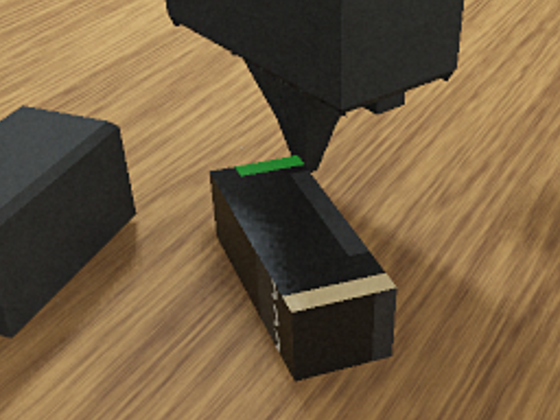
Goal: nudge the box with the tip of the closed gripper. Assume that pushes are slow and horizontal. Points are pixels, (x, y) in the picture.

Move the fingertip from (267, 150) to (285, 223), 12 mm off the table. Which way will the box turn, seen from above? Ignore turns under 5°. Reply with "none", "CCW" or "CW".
none

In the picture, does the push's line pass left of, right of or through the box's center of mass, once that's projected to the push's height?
Through it

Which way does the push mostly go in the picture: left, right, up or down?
down
